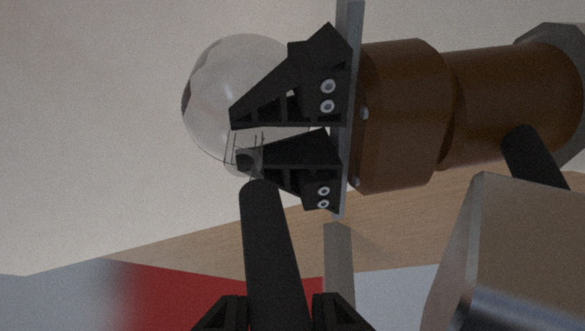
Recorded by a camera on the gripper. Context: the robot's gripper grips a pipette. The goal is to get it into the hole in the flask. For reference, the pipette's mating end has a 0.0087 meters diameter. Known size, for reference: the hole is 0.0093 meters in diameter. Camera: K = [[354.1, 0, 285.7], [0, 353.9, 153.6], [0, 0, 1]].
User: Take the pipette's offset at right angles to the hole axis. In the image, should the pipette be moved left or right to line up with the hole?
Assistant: Left

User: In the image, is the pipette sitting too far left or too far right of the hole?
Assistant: Right

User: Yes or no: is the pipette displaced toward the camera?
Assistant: No

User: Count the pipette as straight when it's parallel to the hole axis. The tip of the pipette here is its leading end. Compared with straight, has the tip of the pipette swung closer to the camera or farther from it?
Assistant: farther

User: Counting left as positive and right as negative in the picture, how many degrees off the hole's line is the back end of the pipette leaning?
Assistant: -6.8°

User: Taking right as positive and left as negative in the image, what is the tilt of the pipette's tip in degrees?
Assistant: -6.8°

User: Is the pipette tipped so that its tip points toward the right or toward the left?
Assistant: Its tip points toward the left.
